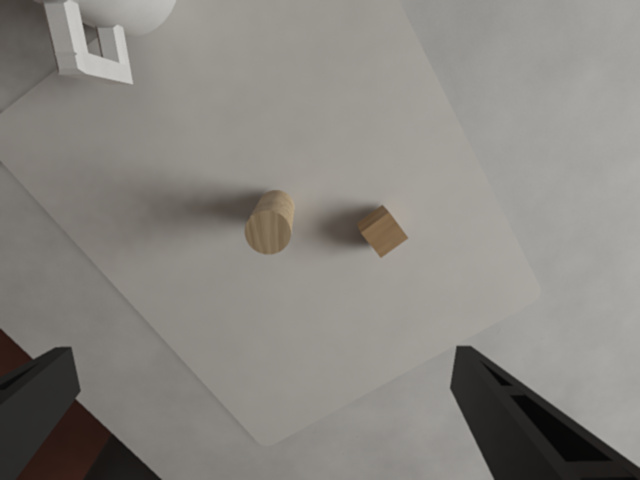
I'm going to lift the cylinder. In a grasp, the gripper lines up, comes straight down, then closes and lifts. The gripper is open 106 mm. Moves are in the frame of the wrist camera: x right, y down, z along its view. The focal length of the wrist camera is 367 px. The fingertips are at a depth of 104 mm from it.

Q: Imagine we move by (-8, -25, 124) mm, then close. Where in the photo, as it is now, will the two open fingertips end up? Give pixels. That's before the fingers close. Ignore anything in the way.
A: (197, 257) and (368, 258)

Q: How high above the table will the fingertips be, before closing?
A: 31 mm

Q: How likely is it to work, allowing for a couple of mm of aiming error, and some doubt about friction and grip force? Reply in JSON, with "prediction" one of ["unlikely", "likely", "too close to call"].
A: {"prediction": "unlikely"}

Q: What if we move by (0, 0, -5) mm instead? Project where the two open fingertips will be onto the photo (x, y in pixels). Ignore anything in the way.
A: (63, 376) and (459, 373)

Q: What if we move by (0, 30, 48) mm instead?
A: (153, 401) and (411, 398)

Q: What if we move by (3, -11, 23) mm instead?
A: (129, 313) and (437, 314)

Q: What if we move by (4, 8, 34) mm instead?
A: (147, 357) and (430, 356)

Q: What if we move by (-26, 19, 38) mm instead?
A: (75, 385) and (352, 383)

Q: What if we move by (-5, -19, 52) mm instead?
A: (147, 280) and (398, 281)

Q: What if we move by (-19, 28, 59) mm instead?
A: (121, 385) and (362, 383)
